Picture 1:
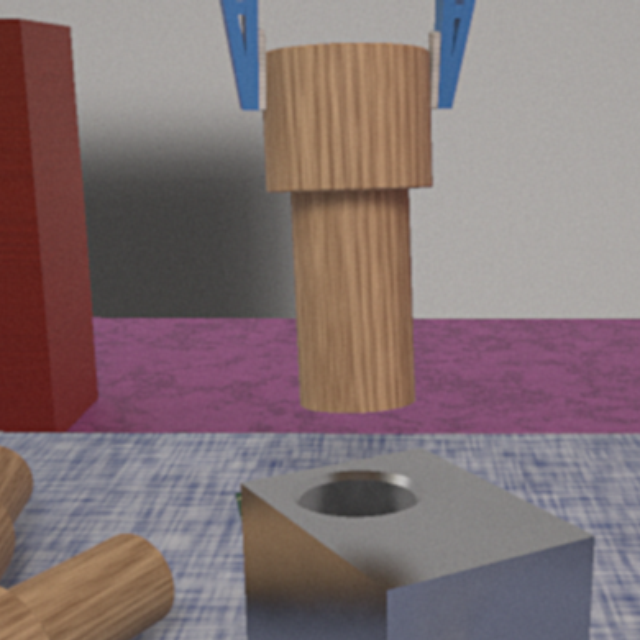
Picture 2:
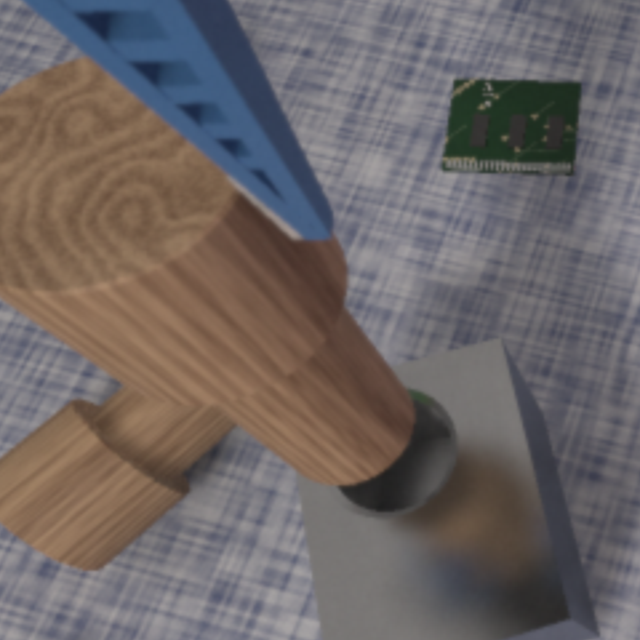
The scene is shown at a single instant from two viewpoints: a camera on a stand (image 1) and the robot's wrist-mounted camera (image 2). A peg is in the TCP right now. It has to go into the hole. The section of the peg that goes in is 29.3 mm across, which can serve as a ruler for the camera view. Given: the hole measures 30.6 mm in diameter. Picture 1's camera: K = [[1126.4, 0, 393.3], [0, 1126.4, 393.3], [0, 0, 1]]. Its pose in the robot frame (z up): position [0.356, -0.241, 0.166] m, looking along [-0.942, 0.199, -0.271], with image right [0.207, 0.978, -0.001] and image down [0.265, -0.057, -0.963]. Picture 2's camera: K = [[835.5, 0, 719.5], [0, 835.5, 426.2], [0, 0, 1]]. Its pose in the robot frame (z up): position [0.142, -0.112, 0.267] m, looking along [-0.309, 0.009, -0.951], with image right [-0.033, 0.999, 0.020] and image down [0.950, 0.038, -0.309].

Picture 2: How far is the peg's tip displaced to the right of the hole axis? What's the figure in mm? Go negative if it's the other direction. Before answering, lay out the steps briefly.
Tip at [348, 424], hole at [388, 451]
Gap along the axis ≈ 25.0 mm
Pushed straight in, it lands at [388, 455]
Its miss has a component of 0.1 px to the left
Scale that way ≈ 3.97 px/mm
Offset = 0.1 / 3.97 = 0.0 mm
Answer: 0.0
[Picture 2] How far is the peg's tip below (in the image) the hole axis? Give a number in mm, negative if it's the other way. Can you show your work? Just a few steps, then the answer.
Tip at [348, 424], hole at [388, 451]
Gap along the axis ≈ 25.0 mm
Pushed straight in, it lands at [388, 455]
Its miss has a component of 3.8 px toward the bottom of the picture
Scale that way ≈ 3.82 px/mm
Offset = 3.8 / 3.82 = 1.0 mm
Answer: 1.0
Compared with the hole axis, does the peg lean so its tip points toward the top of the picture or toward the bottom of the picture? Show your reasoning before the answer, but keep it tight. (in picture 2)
Tip at [348, 424]
50 mm back along its center line: [233, 305]
If it were straight, that would be at [228, 331]
The difference has a component of 27.3 px toward the top of the picture
At about 5.49 px/mm, that's 27.3 / 5.49 = 5.0 mm
Its tail end leans asin(5.0 / 50) = 6° that way, so its tip points toward the bottom of the picture
Answer: down
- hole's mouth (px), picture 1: [357, 492]
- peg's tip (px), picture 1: [357, 401]
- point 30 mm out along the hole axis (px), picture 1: [356, 381]
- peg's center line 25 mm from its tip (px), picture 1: [354, 303]
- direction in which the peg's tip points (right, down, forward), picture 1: [0.03, 0.98, 0.18]
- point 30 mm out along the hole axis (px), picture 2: [340, 412]
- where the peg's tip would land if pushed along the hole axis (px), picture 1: [358, 493]
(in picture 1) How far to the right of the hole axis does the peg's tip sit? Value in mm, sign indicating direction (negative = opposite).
0.2
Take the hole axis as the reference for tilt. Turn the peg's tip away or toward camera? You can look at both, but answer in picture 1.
away
